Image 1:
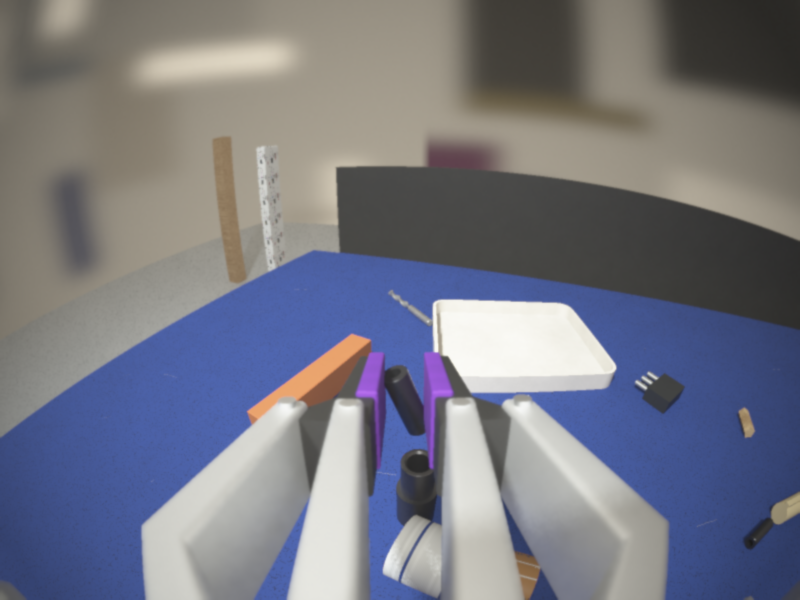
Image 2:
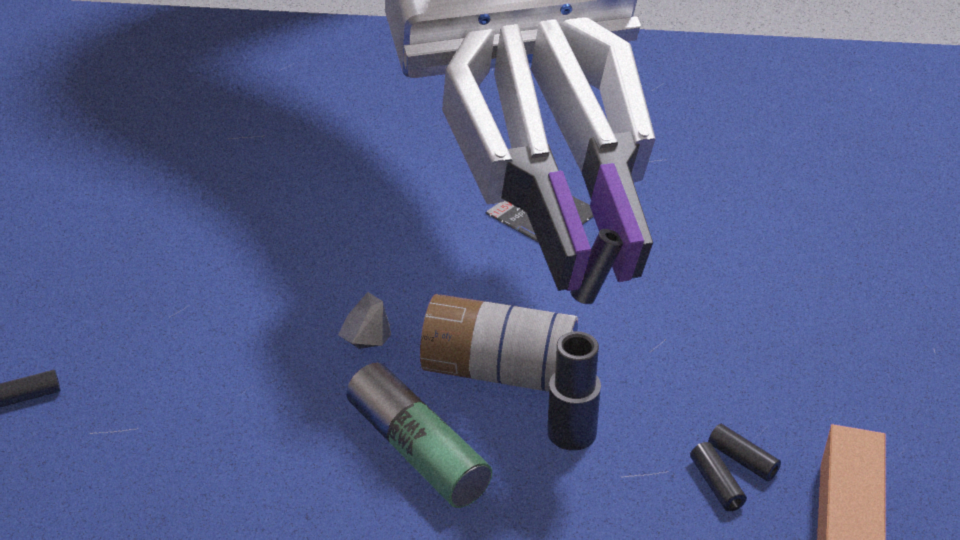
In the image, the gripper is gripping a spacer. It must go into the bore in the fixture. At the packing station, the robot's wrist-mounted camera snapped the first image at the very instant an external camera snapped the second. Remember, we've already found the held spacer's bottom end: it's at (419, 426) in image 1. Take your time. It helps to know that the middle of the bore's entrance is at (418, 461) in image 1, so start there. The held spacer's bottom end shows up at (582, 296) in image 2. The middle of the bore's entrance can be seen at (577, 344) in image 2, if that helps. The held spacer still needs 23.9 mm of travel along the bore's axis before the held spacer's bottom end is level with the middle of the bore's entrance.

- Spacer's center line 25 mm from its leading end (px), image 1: (397, 379)
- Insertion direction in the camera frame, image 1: [0.00, 0.91, 0.42]
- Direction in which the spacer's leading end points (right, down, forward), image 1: [0.34, 0.86, 0.38]
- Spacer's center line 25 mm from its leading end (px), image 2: (608, 243)
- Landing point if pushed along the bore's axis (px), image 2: (579, 343)
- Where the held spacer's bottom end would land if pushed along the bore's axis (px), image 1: (416, 463)
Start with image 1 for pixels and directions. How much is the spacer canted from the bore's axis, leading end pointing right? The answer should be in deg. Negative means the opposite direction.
20
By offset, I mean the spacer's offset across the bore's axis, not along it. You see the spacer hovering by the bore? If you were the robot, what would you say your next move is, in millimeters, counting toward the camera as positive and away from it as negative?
-0.9 mm
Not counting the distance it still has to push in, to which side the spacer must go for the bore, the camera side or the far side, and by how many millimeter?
To the far side, 0.9 mm.
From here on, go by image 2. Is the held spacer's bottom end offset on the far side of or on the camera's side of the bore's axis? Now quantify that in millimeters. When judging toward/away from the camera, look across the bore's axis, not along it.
Far side, 1.0 mm
